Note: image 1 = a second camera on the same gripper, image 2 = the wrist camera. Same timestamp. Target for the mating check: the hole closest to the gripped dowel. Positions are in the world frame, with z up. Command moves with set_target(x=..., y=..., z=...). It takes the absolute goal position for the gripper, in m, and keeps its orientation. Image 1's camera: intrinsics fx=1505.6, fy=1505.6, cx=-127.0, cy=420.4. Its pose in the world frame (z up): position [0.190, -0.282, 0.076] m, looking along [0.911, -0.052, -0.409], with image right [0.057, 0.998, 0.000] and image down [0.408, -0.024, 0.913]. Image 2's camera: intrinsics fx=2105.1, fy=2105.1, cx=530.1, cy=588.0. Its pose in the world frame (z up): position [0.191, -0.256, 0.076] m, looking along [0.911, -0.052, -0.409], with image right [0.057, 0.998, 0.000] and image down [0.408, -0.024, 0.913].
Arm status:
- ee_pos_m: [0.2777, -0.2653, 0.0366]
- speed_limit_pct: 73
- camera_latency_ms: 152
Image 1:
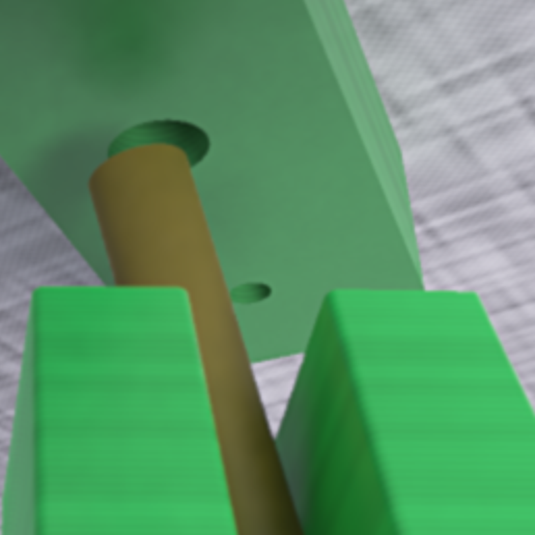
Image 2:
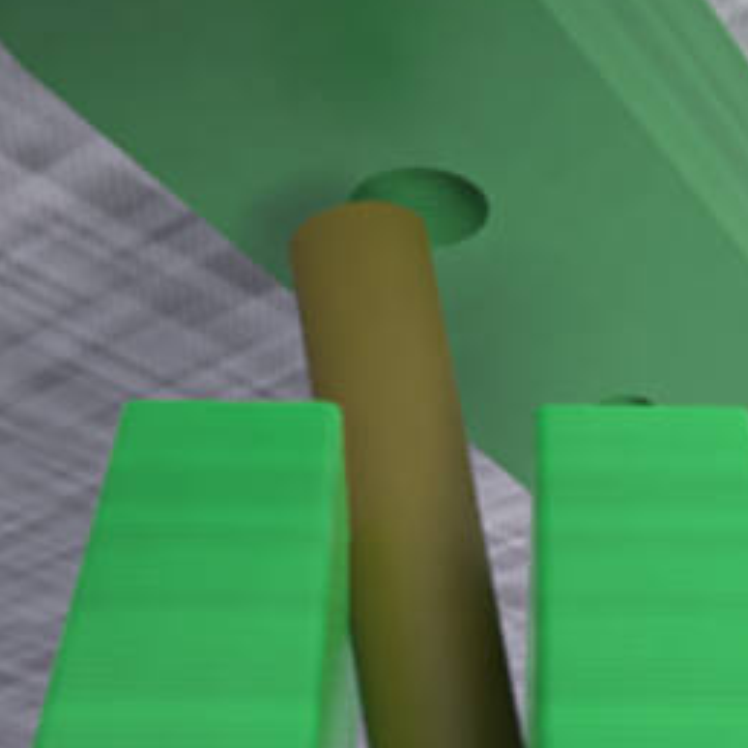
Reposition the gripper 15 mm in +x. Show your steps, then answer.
Now at [0.2777, -0.2653, 0.0366]
Move by [0.0150, 0.0000, 0.0000]
x: 0.2777 + 0.0150 = 0.2927
y: -0.2653 + 0.0000 = -0.2653
z: 0.0366 + 0.0000 = 0.0366
Answer: set_target(x=0.2927, y=-0.2653, z=0.0366)
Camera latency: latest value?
152 ms
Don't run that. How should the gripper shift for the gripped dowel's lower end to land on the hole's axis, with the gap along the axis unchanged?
set_target(x=0.2825, y=-0.2630, z=0.0366)
